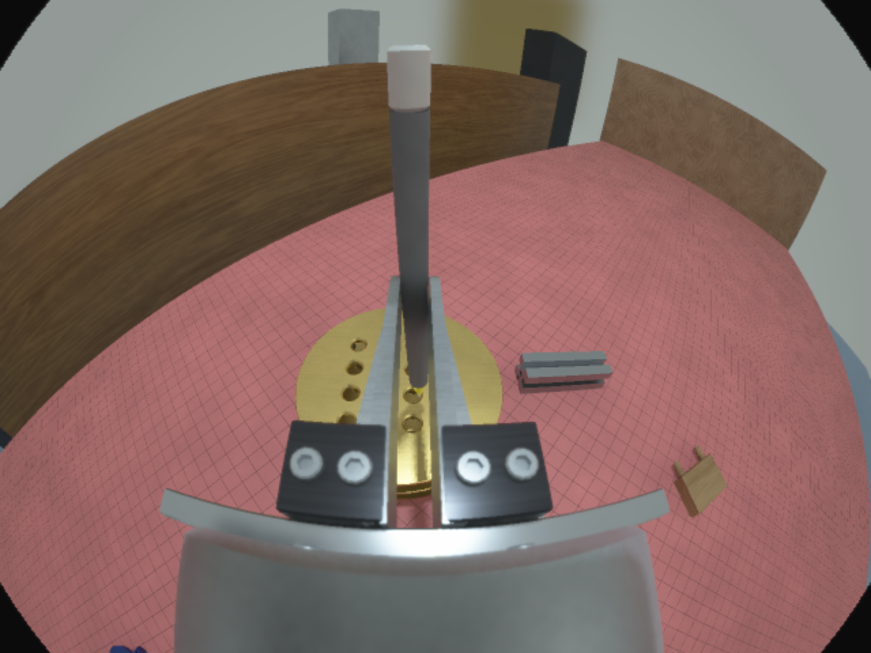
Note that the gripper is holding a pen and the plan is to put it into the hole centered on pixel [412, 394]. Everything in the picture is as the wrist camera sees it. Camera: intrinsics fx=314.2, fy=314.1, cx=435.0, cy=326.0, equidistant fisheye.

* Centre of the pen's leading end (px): [419, 396]
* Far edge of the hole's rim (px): [413, 387]
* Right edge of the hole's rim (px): [421, 394]
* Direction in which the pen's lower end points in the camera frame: [-0.02, 0.62, 0.78]
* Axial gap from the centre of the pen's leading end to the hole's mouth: 8.6 mm
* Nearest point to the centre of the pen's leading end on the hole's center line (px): [412, 386]
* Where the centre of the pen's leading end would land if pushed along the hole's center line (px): [419, 404]
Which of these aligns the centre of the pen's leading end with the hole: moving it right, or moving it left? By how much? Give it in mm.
Left, 3.3 mm
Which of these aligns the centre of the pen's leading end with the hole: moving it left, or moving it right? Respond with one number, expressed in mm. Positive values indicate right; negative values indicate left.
-3.3
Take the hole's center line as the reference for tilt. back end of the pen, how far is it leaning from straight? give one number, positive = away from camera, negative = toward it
-4°
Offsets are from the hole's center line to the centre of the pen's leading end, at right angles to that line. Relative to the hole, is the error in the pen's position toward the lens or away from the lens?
Toward the lens
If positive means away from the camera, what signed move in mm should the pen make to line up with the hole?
+5.8 mm
